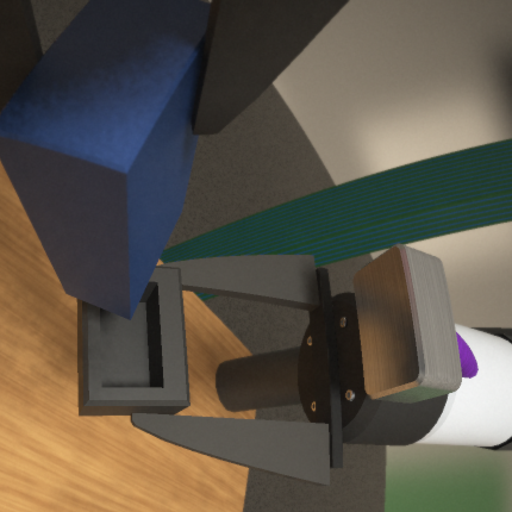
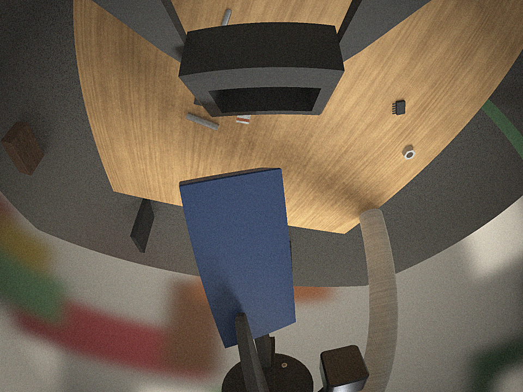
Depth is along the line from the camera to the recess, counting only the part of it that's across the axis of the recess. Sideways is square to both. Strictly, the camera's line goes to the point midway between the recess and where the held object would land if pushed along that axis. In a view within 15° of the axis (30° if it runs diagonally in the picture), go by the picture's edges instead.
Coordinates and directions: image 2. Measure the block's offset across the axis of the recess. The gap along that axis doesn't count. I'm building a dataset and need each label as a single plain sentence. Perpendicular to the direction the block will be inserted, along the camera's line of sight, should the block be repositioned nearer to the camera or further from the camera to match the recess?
It should be repositioned nearer to the camera.

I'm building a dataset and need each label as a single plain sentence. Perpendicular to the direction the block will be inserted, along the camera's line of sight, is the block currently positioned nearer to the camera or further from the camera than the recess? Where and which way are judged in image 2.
It is positioned further from the camera.

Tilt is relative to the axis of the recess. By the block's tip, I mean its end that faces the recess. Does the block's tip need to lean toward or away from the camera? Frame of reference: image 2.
It needs to lean away from the camera.

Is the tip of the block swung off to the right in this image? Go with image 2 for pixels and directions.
No.

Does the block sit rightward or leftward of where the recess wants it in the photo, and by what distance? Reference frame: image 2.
Leftward, 16 mm
